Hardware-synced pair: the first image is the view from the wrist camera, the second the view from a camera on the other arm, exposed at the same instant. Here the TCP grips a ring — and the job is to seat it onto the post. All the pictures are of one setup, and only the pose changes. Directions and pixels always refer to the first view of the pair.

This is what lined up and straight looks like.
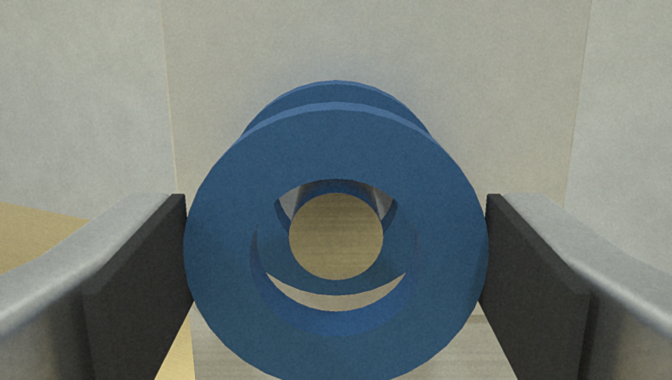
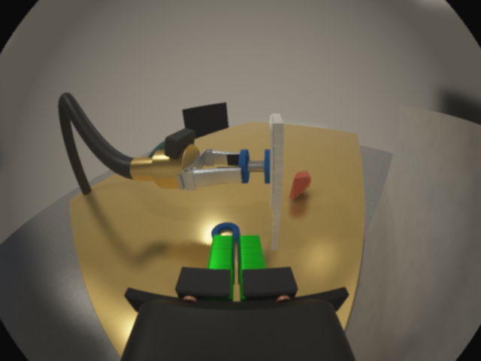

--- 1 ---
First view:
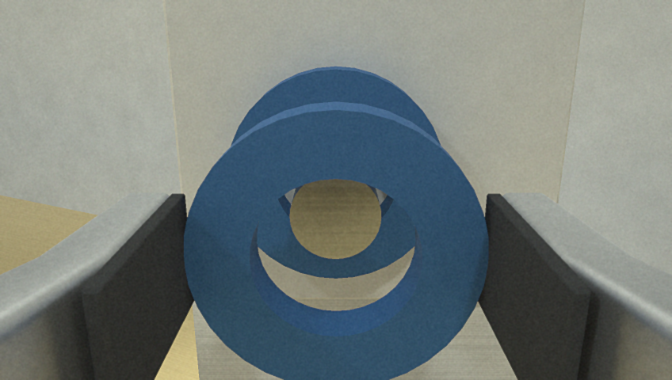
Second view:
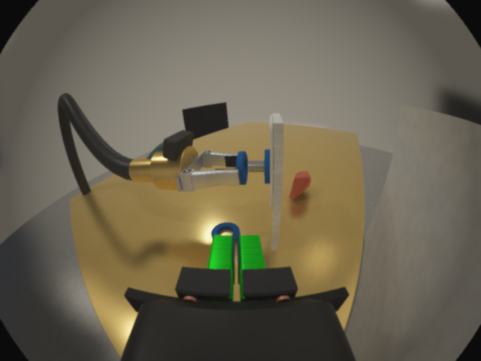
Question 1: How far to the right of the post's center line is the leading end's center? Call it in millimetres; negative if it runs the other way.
0
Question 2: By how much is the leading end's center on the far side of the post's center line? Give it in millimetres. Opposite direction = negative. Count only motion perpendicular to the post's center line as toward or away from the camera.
+3
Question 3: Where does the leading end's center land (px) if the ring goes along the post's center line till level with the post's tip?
x=336, y=230
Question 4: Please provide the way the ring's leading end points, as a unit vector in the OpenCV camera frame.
[0.01, -0.31, 0.95]

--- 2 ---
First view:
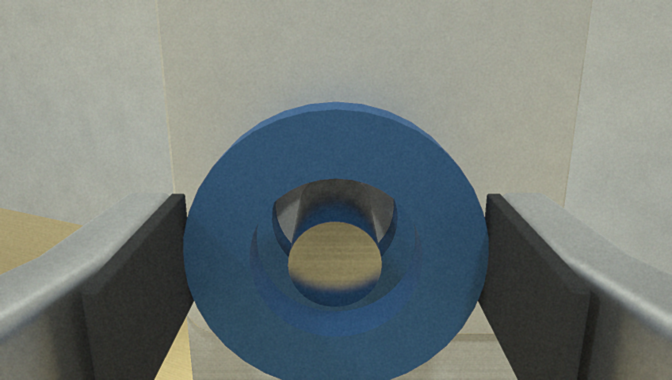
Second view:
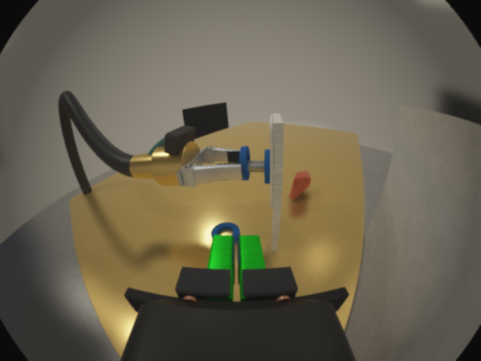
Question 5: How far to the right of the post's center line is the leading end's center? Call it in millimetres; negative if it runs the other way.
0
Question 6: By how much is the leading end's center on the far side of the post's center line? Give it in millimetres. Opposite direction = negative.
-5
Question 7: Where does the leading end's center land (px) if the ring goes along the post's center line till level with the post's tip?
x=335, y=239
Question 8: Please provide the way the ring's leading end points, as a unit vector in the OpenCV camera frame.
[0.00, -0.30, 0.95]
